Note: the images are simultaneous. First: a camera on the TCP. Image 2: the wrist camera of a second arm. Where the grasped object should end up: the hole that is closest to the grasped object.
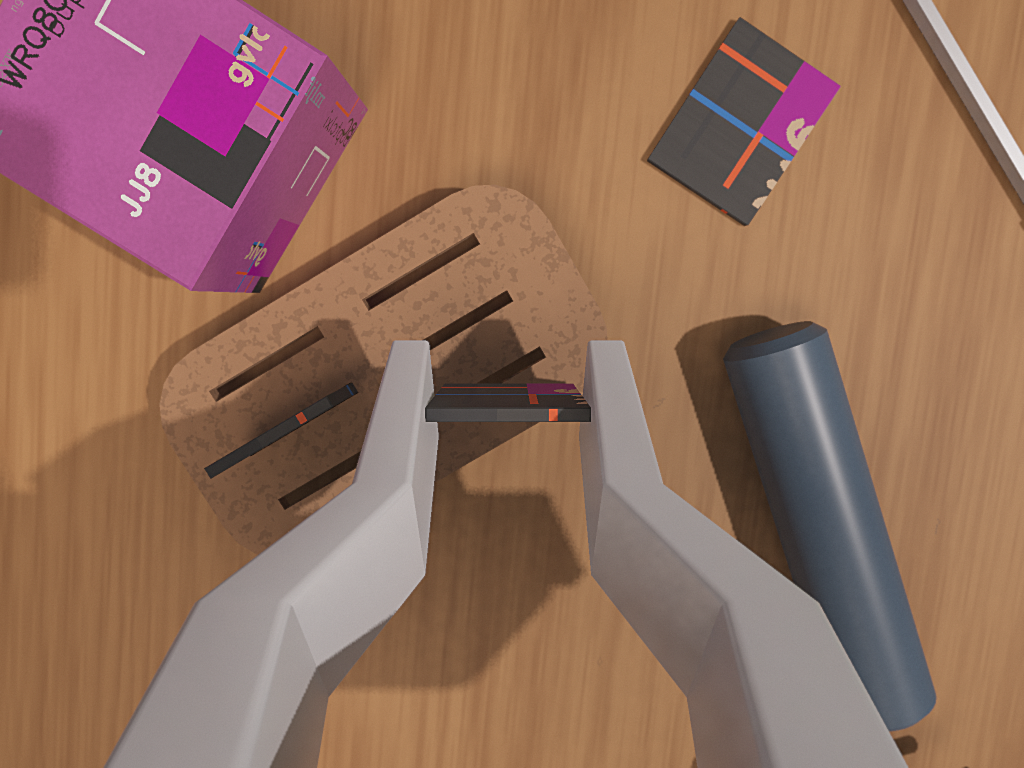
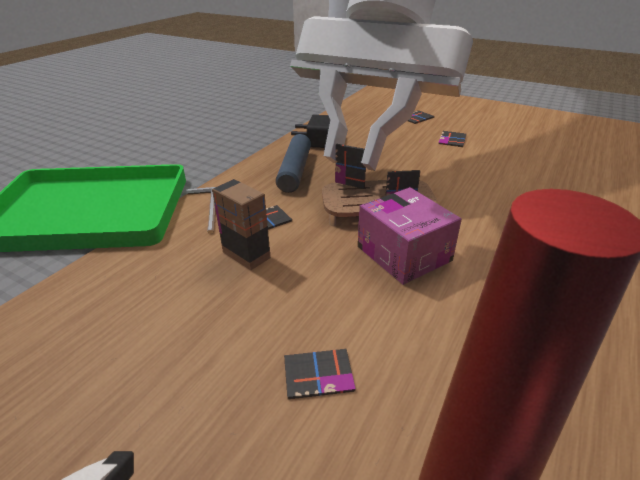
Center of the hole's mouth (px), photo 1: (487, 384)
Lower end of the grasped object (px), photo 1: (508, 388)
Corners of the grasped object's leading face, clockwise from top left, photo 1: (444, 383), (573, 383), (572, 394), (444, 394)
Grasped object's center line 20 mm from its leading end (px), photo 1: (508, 403)
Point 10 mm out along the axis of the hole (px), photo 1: (485, 390)
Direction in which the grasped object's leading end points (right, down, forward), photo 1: [0.00, -0.11, 0.99]
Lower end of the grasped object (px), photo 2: (349, 185)
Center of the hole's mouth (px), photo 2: (354, 188)
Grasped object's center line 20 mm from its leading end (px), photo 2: (350, 161)
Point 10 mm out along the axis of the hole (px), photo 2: (354, 177)
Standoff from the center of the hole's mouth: 1.7 mm
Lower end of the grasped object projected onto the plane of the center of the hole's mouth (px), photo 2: (349, 187)
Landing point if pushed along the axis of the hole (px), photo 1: (509, 387)
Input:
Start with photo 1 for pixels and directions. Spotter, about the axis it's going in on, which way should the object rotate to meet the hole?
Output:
Counterclockwise
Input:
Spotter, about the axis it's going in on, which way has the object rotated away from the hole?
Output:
Clockwise
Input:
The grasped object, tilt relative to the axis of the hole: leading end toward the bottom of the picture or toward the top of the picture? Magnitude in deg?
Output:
0°
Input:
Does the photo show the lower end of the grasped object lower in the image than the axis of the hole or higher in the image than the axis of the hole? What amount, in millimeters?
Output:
0.7 mm lower
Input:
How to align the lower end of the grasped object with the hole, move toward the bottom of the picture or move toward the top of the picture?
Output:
Up
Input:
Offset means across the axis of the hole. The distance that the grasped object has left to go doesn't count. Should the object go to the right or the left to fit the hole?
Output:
It should go to the left.
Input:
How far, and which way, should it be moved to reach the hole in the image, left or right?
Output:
4.1 mm left
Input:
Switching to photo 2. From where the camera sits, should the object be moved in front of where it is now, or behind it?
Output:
in front
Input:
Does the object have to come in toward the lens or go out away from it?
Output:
in
